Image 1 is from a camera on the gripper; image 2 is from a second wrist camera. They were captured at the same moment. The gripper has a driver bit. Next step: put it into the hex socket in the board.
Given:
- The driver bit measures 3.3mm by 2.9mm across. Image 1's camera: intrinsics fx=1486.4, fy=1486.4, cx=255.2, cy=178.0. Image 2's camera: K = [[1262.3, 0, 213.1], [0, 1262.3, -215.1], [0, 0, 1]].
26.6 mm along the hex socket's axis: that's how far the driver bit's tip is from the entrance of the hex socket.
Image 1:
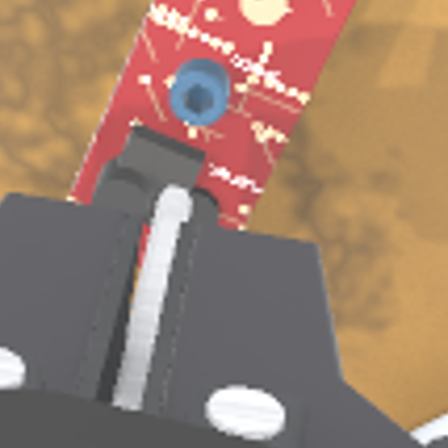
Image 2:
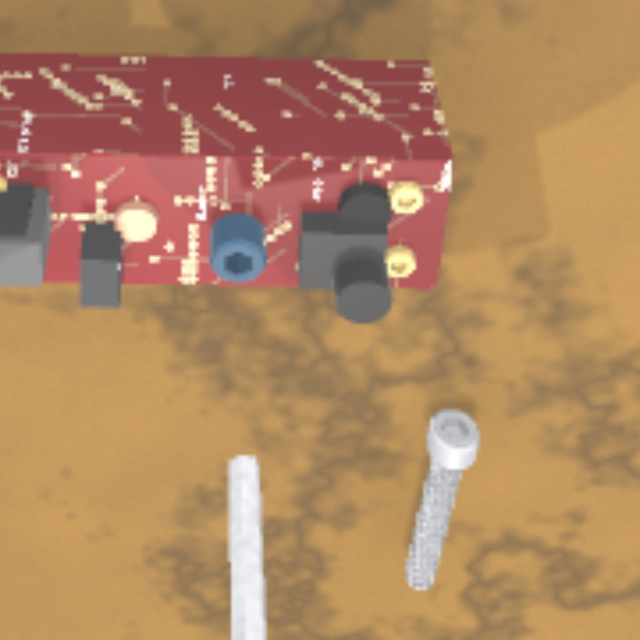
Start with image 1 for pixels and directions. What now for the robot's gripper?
Roll the driver bit 15° clockwise, as seen from its rear end. Then slide it straight in.
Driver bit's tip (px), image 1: x=175, y=199
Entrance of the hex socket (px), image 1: x=198, y=100
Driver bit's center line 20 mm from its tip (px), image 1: x=153, y=299
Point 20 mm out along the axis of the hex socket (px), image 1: x=182, y=171
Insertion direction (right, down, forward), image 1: [0.05, -0.41, 0.91]
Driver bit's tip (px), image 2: x=243, y=463
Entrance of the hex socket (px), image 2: x=238, y=264
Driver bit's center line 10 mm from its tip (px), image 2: x=246, y=559
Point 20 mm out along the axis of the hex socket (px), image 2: x=242, y=407
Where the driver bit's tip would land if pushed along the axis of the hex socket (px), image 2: x=238, y=264
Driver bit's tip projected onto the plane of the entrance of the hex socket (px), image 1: x=197, y=100
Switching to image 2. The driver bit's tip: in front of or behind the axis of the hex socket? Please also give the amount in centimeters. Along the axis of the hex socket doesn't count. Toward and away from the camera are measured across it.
0.00 cm
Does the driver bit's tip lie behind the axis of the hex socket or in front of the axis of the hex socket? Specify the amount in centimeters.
0.00 cm
